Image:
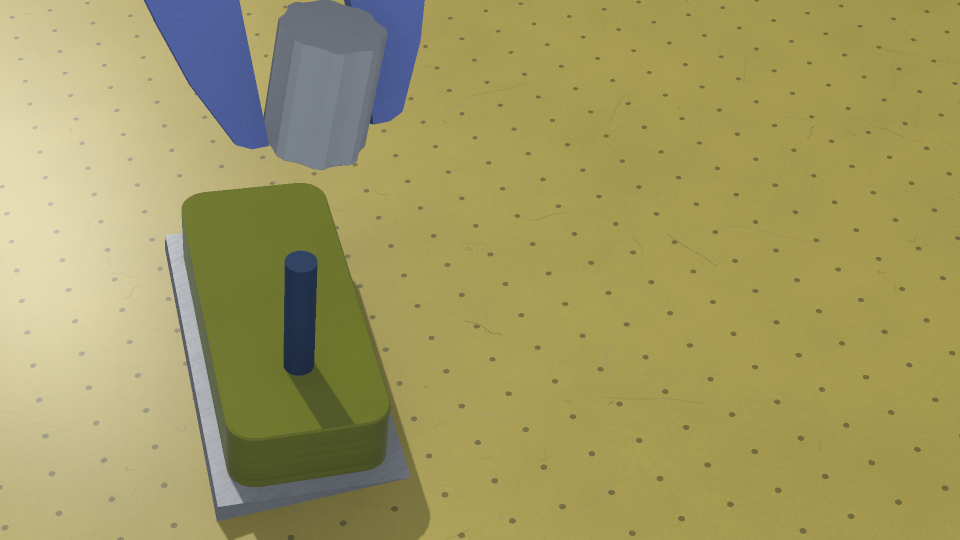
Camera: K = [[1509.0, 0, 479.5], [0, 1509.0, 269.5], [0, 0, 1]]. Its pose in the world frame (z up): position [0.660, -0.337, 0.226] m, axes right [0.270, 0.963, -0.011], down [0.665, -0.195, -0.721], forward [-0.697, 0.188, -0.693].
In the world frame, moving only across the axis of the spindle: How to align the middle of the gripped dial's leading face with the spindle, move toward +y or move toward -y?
-y
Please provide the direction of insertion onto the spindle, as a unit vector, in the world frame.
[0.00, -0.11, -0.99]
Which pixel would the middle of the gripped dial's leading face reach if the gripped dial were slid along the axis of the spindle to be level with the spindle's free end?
[309, 260]
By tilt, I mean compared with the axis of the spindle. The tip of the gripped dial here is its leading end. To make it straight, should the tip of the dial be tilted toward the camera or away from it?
The tip should be tilted 5° away from the camera.
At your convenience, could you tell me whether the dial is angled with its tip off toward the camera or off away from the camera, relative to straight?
Toward
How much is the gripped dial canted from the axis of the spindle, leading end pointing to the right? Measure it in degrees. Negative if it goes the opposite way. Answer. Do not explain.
-7
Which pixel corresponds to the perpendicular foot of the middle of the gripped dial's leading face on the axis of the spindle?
[303, 142]
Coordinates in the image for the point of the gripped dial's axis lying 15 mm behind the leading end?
[326, 63]
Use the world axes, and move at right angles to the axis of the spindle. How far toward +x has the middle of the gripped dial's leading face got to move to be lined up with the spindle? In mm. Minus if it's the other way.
+0.1
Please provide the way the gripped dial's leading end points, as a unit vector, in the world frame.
[0.06, -0.25, -0.97]
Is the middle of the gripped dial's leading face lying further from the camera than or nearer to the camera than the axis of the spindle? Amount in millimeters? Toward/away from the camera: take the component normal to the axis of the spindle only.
0.4 mm further
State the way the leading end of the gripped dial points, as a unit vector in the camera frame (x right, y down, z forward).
[-0.21, 0.78, 0.58]
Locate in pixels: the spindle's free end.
[301, 261]
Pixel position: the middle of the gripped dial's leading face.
[313, 141]
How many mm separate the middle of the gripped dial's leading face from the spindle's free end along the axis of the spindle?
26.7 mm
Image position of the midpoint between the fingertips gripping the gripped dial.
[319, 134]
